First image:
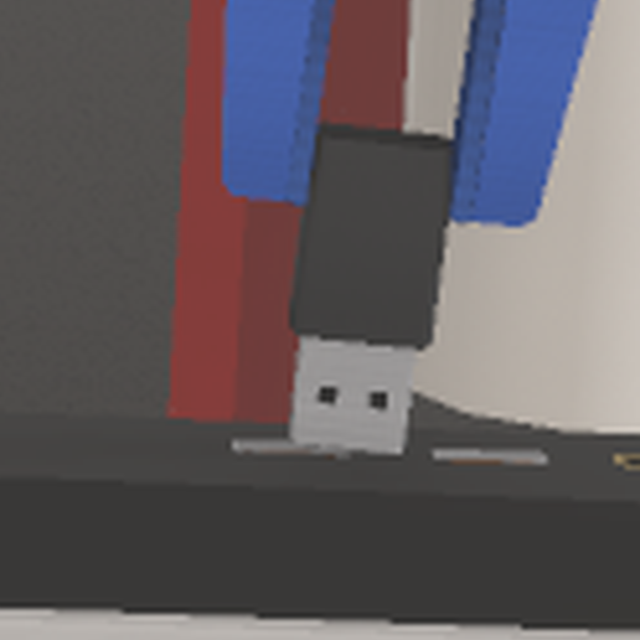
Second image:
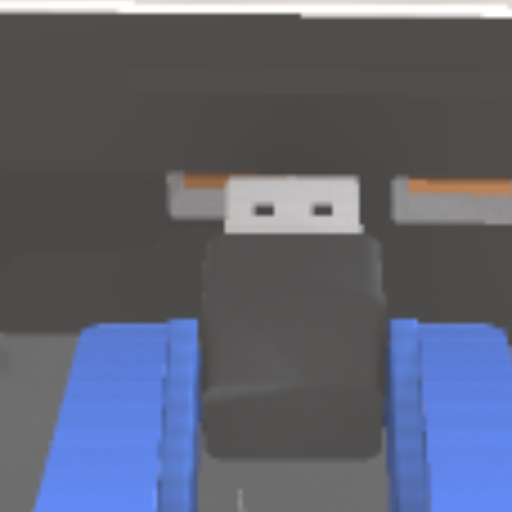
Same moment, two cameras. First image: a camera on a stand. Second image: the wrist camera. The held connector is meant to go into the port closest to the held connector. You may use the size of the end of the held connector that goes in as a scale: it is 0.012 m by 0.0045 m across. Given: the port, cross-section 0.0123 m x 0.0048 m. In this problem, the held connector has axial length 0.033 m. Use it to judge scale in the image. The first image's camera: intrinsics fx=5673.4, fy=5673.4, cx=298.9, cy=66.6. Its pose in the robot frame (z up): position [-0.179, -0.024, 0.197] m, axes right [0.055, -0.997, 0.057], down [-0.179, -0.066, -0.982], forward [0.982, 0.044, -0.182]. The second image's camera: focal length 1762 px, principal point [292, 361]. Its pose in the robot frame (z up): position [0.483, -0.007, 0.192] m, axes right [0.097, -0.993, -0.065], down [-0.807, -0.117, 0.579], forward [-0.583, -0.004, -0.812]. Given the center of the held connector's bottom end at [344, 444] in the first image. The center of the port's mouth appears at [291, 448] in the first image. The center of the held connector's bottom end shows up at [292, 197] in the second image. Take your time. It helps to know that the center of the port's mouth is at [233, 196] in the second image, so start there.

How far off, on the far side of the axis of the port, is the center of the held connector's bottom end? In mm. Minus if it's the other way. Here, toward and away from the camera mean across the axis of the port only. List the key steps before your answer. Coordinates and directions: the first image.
The first image: tip at [344, 444], port at [291, 448]
The second image: tip at [292, 197], port at [233, 196]
Let g be the gap along the axis, d the offset away from the first image's camera, and s the offset to the right in the first image
s ≈ 5.6 mm
In the first image it looks 0.7 mm out along the axis: 0.97 g + 0.25 d = 0.7
In the second image it looks -0.9 mm out along the axis: 0.51 g - 0.85 d - 0.1 s = -0.9
Solving: g = 0.5 mm, d = 0.7 mm
Final answer: 0.7
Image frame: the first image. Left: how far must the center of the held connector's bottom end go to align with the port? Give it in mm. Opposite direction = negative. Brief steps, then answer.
Tip at [344, 444], port at [291, 448]
Gap along the axis ≈ 0.6 mm
Pushed straight in, it lands at [344, 449]
Its miss has a component of 53.1 px right
Scale that way ≈ 9.52 px/mm
Offset = 53.1 / 9.52 = 5.6 mm
Final answer: 5.6
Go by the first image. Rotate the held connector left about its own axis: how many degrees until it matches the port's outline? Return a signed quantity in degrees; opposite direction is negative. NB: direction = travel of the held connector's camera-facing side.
-1
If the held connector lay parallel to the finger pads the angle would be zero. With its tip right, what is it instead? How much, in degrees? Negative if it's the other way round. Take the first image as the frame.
0
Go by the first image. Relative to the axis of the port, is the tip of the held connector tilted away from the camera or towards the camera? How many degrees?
Away, 1°
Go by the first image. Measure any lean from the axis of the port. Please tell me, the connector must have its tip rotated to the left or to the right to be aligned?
To the right.
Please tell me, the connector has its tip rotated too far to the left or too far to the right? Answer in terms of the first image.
Too far to the left.
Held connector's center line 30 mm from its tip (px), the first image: [380, 168]
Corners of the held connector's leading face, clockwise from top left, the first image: [287, 432], [400, 444], [402, 456], [289, 444]
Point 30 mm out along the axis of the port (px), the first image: [307, 168]
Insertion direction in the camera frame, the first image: [-0.06, 0.98, 0.18]
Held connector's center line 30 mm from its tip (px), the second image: [292, 396]
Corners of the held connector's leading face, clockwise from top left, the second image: [227, 176], [357, 176], [356, 217], [228, 217]
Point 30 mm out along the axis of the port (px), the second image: [198, 385]
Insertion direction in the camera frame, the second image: [0.07, -0.58, 0.81]
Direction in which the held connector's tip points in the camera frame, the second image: [0.00, -0.60, 0.80]
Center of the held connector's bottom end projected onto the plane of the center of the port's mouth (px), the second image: [293, 194]
